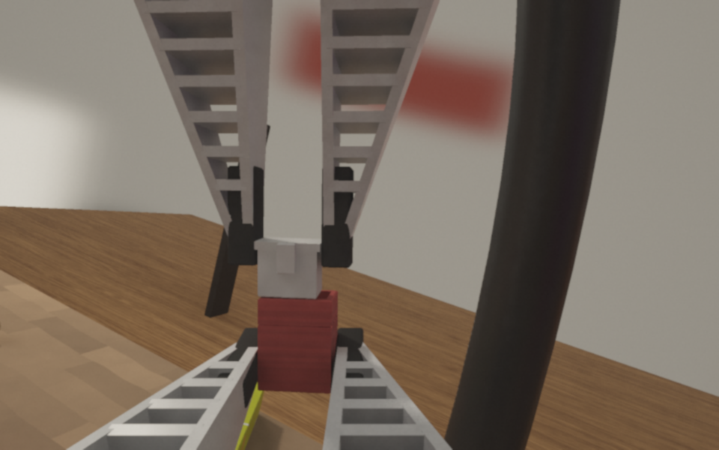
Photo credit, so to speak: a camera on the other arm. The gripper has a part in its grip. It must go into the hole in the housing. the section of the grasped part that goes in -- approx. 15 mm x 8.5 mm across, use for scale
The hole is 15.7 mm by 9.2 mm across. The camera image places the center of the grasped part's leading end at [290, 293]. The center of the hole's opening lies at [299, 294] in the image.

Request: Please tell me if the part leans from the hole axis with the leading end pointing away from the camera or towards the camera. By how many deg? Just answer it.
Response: away, 3°
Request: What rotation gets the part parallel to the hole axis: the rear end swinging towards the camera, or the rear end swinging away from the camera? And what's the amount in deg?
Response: away, 3°
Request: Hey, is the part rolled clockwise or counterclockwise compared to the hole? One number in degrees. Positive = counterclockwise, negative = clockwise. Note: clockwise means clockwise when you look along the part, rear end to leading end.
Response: 0
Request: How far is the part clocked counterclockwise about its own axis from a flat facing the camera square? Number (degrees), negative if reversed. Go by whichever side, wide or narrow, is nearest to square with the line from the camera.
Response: -14
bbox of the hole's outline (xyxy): [265, 289, 331, 298]
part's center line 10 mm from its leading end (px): [291, 256]
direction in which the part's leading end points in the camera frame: [-0.03, 0.99, 0.10]
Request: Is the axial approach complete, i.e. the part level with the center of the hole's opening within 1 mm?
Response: yes
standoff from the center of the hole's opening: 0 mm
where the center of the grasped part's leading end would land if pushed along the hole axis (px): [290, 295]
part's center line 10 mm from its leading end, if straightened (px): [291, 255]
